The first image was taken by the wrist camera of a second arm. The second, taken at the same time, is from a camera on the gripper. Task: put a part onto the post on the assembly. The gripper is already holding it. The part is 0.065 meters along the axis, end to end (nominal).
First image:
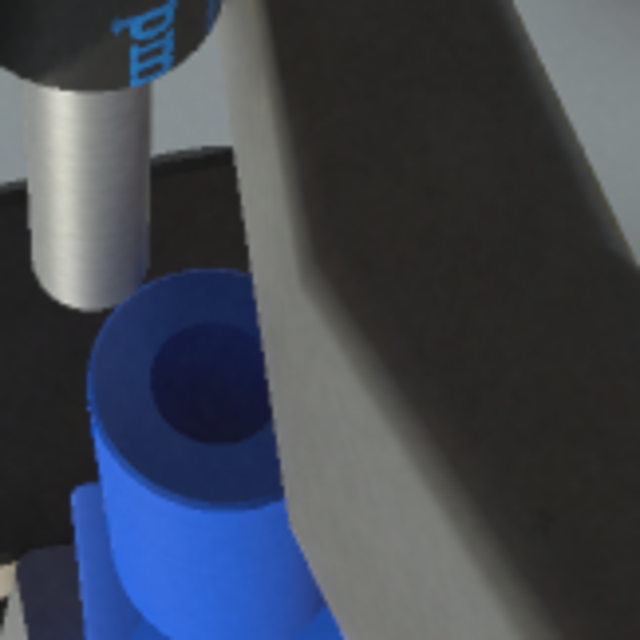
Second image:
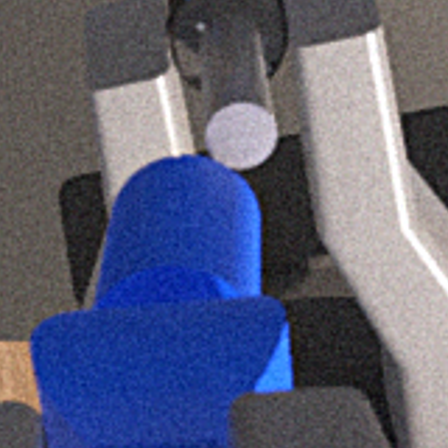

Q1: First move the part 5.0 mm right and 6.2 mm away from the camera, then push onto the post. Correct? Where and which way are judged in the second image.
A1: No. That move goes the wrong way. Tilt the part's back end 3° right, pivoting on its leading end. Shift the part 5.0 mm right and 6.2 mm toward the camera. Then slide it straight on.
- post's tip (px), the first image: (90, 256)
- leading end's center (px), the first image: (214, 382)
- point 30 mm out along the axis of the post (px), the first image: (93, 503)
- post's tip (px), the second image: (240, 136)
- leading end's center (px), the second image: (184, 220)
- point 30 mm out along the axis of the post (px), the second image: (265, 322)
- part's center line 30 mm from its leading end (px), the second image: (164, 426)
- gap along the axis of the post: 1.6 mm
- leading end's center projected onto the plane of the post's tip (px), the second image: (184, 212)
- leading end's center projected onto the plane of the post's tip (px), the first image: (216, 366)
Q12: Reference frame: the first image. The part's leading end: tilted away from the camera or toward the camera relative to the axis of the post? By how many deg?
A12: toward, 1°
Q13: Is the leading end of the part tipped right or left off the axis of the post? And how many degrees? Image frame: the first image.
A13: left, 3°
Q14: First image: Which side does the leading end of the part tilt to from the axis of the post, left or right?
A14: left
